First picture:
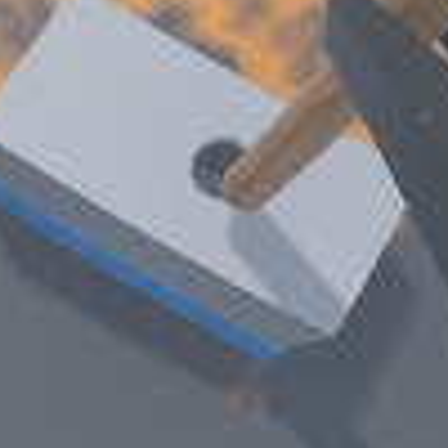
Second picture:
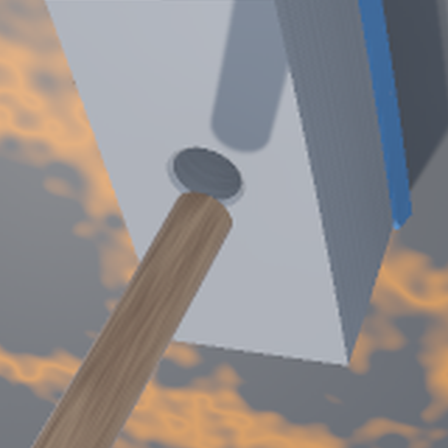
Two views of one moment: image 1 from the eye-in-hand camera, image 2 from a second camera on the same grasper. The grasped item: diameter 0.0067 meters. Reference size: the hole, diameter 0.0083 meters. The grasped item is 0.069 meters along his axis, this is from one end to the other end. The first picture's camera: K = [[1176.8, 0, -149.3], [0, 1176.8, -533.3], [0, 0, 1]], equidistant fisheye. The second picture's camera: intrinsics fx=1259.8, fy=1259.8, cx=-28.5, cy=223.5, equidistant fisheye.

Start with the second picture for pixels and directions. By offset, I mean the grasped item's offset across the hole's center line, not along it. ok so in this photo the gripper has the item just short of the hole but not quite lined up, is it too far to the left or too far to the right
too far to the right
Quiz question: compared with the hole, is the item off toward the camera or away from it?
Toward it
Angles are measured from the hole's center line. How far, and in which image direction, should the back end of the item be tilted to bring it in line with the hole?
3.7° to the right
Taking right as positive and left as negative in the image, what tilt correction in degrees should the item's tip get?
-3.7°
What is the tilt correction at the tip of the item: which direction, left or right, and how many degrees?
Left, 3.7°
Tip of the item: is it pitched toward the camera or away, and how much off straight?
Toward, 3.8°
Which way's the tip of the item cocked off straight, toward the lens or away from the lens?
Toward
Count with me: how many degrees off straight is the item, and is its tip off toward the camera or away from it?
3.8 degrees, toward the camera.
